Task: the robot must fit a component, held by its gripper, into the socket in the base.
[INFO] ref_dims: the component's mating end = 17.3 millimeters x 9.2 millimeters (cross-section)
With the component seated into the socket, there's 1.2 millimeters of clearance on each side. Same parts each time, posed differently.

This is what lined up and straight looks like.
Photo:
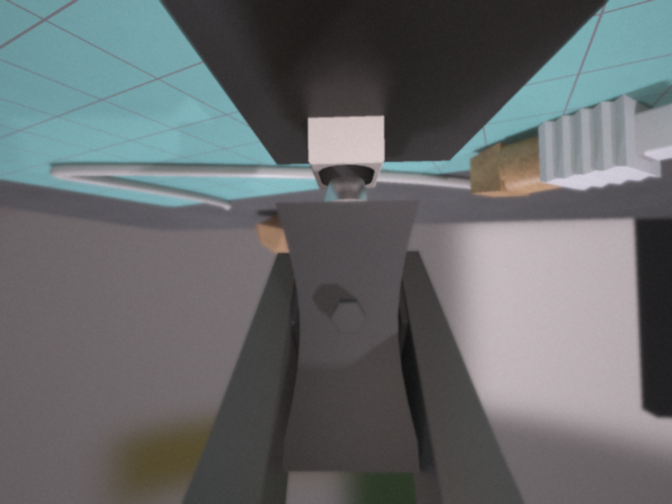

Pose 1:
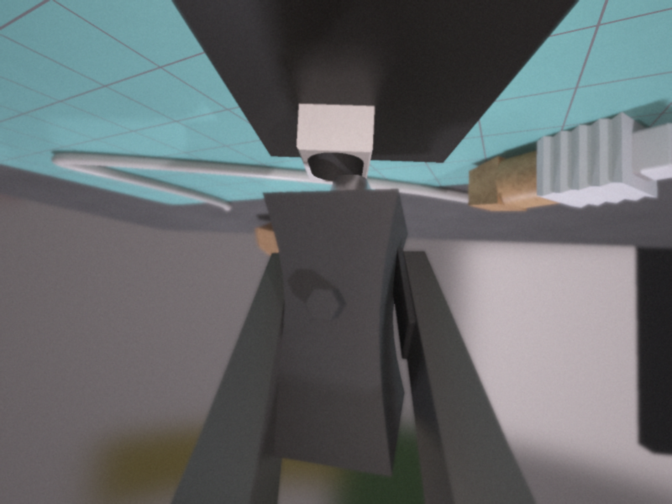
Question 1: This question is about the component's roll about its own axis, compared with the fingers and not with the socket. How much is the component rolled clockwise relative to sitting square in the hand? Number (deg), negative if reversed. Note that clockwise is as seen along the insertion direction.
-12
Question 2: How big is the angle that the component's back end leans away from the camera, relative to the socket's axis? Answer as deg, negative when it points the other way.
-2
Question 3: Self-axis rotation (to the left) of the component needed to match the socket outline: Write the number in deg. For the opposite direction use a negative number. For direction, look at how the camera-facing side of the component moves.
-12

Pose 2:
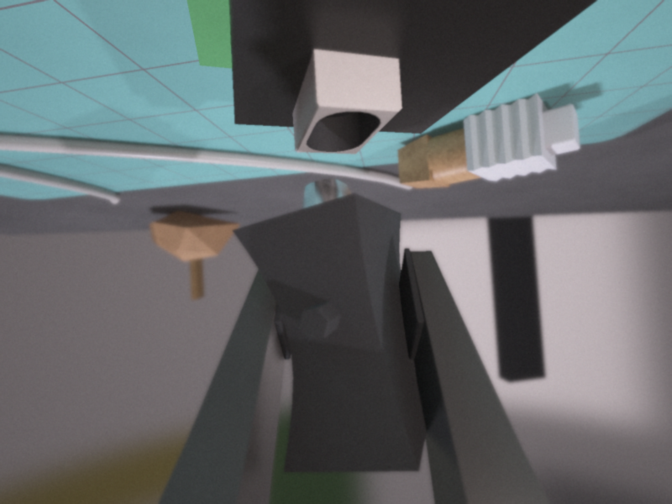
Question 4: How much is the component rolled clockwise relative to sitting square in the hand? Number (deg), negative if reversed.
-19
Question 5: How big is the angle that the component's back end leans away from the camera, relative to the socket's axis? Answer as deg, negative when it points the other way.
-1
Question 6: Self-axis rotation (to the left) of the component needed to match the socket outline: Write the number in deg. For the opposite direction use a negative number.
-36

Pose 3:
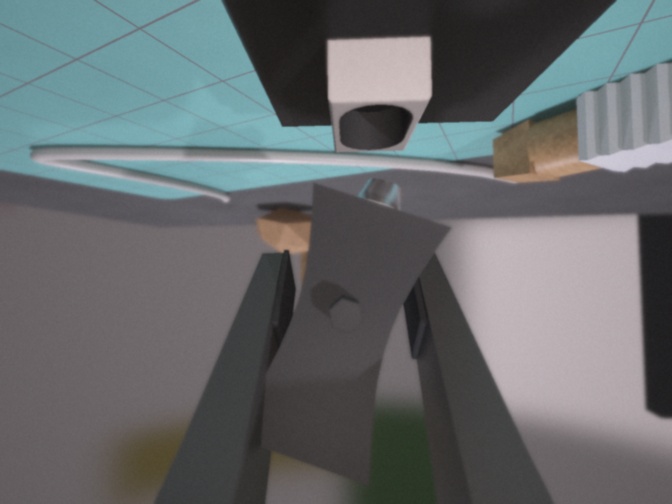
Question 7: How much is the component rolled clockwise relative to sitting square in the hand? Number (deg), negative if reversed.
0
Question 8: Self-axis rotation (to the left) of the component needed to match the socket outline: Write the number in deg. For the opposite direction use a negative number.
0

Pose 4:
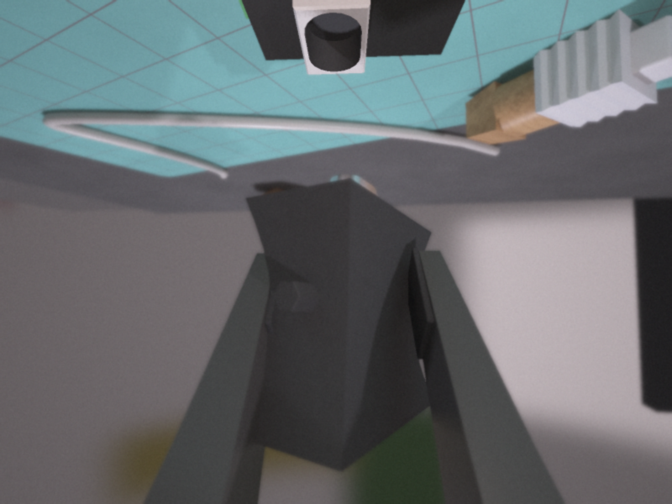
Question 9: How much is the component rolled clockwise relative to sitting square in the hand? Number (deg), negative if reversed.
-30
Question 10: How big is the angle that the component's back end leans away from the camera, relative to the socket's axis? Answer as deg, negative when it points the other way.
-7
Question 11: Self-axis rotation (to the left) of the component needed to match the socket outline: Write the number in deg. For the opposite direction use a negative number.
-30
